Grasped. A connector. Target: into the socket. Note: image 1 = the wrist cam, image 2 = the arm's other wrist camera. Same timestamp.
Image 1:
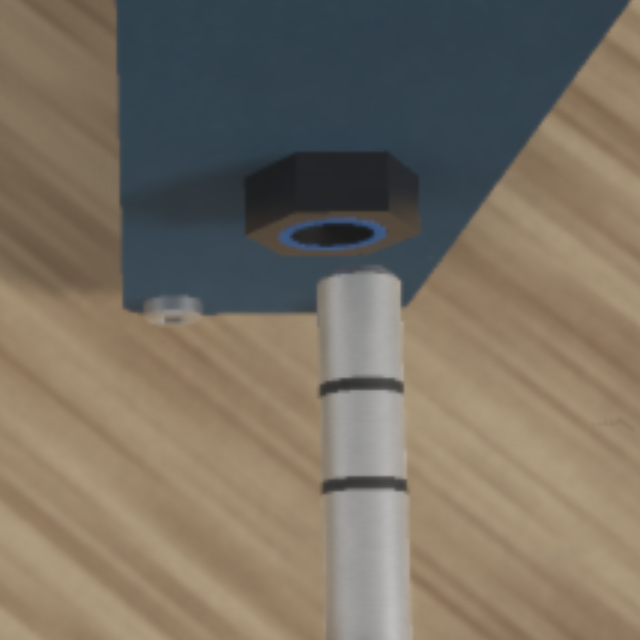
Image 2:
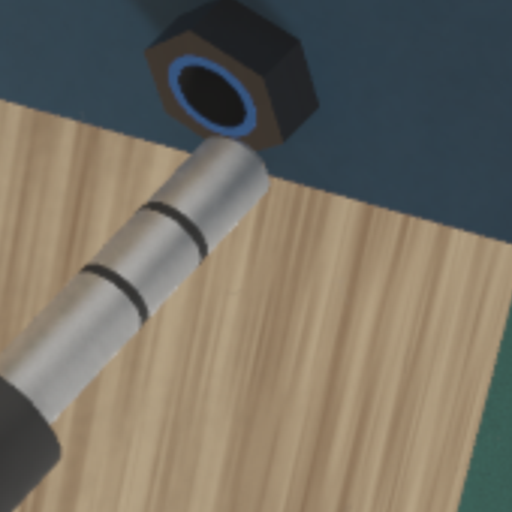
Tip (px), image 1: (357, 272)
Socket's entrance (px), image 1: (332, 234)
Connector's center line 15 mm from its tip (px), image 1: (363, 462)
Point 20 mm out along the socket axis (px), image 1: (338, 475)
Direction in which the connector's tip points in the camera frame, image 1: [0.00, -0.99, 0.17]
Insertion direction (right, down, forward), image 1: [0.00, -0.99, 0.15]
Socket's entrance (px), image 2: (211, 96)
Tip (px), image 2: (241, 159)
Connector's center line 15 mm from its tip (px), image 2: (126, 281)
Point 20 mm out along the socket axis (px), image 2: (58, 248)
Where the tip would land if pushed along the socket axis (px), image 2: (279, 121)
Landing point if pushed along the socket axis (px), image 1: (356, 210)
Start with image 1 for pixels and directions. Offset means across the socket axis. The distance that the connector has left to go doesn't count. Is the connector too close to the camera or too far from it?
Too close
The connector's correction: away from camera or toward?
Away from the camera.
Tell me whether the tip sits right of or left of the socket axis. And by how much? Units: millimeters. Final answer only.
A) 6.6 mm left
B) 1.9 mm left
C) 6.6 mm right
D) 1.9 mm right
D
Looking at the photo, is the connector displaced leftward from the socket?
No
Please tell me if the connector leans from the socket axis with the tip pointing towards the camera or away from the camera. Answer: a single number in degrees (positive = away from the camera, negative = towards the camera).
1
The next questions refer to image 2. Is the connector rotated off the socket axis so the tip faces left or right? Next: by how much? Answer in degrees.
1° left
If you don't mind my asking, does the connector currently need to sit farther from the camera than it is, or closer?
farther
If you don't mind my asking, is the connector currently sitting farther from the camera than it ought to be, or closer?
closer
